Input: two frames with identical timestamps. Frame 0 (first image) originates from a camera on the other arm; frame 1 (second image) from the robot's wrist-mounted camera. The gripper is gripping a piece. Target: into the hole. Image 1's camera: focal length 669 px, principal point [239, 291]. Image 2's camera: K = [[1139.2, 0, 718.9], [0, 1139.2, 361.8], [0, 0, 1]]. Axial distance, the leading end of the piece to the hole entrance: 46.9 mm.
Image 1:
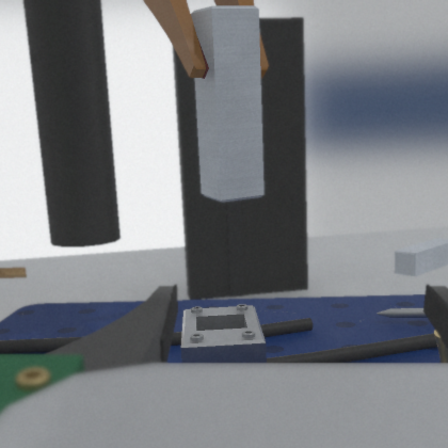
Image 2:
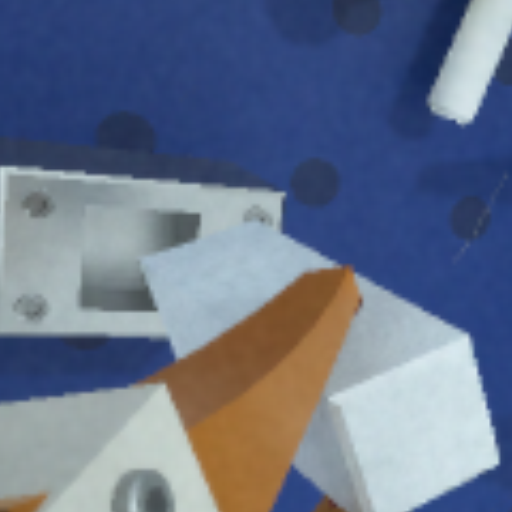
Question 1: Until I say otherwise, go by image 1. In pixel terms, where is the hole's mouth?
[221, 322]
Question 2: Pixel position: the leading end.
[232, 196]
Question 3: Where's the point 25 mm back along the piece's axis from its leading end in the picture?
[229, 125]
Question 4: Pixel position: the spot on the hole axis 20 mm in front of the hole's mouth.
[218, 270]
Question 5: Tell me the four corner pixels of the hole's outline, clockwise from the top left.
[196, 316], [244, 313], [247, 327], [196, 330]
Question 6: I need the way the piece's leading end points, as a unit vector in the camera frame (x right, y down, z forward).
[0.04, 0.95, 0.31]
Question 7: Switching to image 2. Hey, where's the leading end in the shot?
[215, 290]
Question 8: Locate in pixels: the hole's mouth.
[140, 260]
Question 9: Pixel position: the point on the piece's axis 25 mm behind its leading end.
[283, 338]
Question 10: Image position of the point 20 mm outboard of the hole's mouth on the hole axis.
[169, 288]
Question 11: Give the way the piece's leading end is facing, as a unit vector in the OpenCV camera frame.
[-0.66, -0.29, 0.69]
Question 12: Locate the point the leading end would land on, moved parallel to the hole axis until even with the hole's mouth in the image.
[140, 225]
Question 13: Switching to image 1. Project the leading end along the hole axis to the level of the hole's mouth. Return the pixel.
[237, 320]
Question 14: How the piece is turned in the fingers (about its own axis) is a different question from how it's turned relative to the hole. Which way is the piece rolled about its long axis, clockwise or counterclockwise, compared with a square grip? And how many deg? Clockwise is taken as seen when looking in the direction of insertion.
0.4 degrees clockwise
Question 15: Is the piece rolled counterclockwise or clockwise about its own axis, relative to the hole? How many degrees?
22.9 degrees counterclockwise
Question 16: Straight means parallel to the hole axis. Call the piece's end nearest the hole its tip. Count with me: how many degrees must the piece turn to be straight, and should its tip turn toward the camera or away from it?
4.1 degrees, toward the camera.
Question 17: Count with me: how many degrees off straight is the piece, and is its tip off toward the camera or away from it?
4.1 degrees, away from the camera.
